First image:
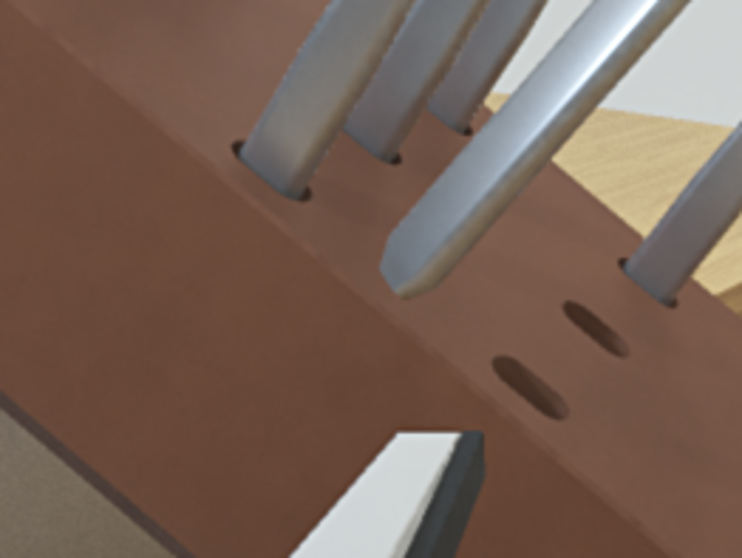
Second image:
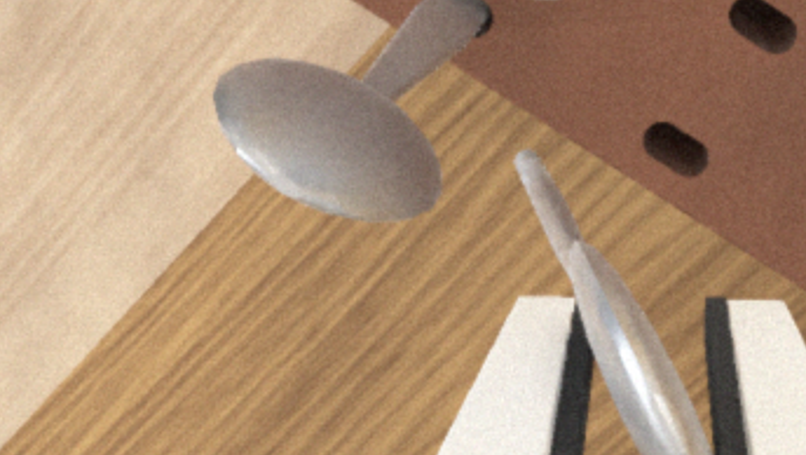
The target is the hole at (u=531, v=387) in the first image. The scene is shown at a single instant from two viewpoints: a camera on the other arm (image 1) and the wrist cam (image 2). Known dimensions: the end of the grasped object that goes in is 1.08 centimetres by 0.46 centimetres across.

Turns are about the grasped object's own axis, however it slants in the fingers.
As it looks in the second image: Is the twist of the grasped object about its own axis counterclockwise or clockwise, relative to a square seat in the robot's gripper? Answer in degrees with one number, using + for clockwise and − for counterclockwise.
-24.4
